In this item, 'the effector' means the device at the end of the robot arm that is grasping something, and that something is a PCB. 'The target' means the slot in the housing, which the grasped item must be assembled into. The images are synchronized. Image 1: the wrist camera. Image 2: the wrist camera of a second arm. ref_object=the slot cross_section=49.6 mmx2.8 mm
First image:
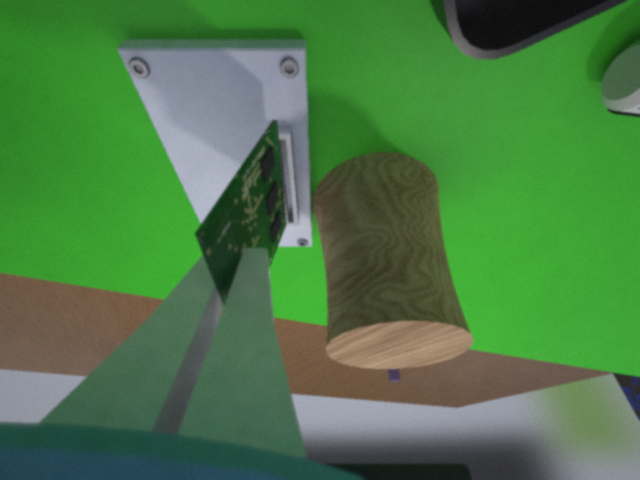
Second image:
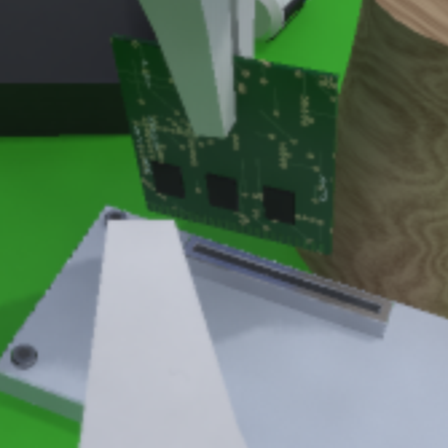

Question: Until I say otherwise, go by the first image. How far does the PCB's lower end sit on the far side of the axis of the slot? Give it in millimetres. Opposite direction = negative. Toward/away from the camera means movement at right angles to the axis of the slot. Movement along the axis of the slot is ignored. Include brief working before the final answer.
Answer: The first image: leading end at [280, 179], slot at [286, 187]
The second image: leading end at [237, 230], slot at [285, 276]
Let g be the gap along the axis, d the offset away from the first image's camera, and s the offset to the right in the first image
s ≈ -2.9 mm
In the first image it looks -2.9 mm out along the axis: 0.68 g + 0.74 d + 0.01 s = -2.9
In the second image it looks 8.6 mm out along the axis: 0.69 g - 0.22 d + 0.69 s = 8.6
Solving: g = 10.9 mm, d = -13.9 mm
Answer: -13.9
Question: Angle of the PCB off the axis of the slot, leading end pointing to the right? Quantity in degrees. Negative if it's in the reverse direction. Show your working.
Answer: Leading end at [280, 179]
50 mm back along its center line: [233, 276]
If it were straight, that would be at [267, 290]
The difference has a component of 34.8 px to the left
At about 3.48 px/mm, that's 34.8 / 3.48 = 10.0 mm
Its rear end leans asin(10.0 / 50) = 12° that way, so its leading end points to the right
Answer: 12
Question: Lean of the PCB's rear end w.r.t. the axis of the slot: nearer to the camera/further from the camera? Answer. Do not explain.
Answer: nearer
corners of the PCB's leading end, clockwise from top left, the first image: [273, 120], [277, 121], [286, 223], [283, 222]
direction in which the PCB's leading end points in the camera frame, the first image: [0.18, -0.70, 0.69]
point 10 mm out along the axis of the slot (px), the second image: [291, 249]
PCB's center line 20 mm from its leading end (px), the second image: [232, 177]
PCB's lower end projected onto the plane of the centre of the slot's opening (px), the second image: [232, 260]
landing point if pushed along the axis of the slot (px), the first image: [283, 161]
